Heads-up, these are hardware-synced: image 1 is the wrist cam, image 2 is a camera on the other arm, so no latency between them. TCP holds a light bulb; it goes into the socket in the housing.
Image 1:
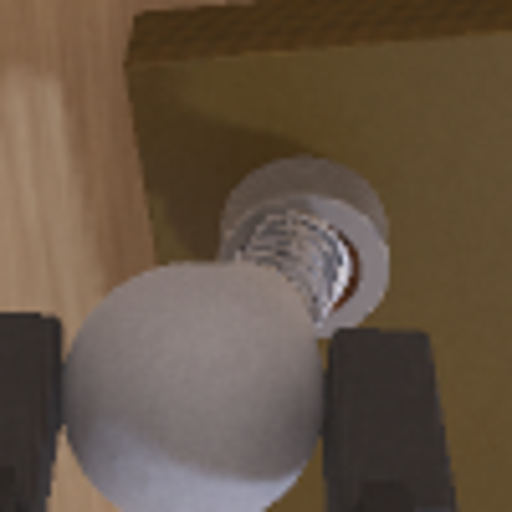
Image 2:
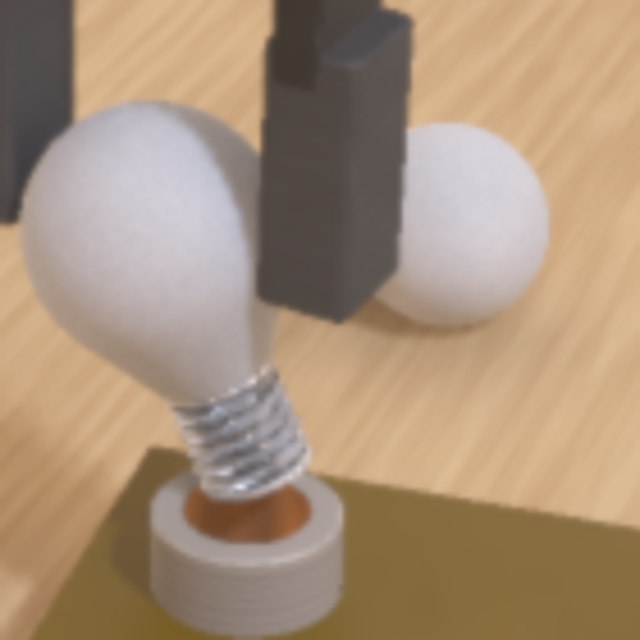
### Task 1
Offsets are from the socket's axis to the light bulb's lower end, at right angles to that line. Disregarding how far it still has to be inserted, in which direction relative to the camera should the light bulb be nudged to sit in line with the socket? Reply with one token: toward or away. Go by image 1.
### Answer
away
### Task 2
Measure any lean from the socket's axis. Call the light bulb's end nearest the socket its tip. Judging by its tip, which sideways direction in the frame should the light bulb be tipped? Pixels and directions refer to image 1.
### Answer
Left
